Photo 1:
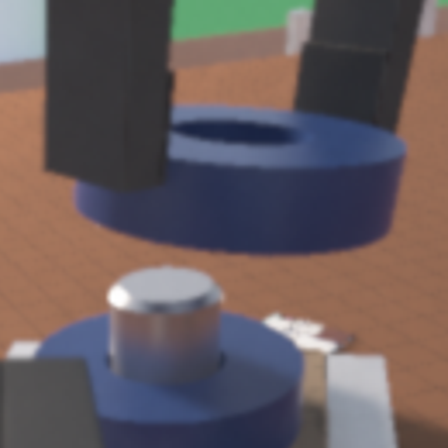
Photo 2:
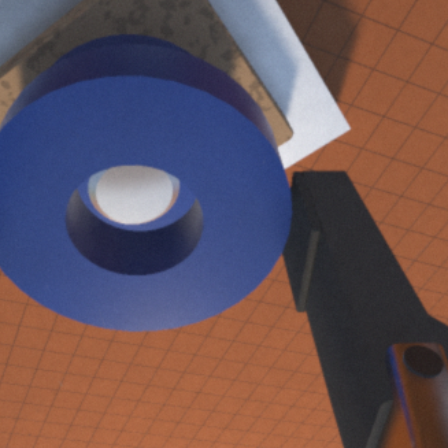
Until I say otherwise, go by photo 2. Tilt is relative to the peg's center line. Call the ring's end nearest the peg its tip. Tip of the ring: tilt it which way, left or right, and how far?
6° to the left
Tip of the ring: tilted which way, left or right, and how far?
6° to the right
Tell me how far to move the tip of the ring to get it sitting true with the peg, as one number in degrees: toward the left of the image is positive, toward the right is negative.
6°
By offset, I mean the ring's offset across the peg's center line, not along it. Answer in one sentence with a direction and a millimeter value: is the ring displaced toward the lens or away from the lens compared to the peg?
It is displaced 17.3 mm toward the lens.
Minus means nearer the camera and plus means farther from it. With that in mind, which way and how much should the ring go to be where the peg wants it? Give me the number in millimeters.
+17.3 mm
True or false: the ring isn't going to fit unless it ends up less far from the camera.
False
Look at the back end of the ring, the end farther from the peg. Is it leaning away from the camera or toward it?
Toward it
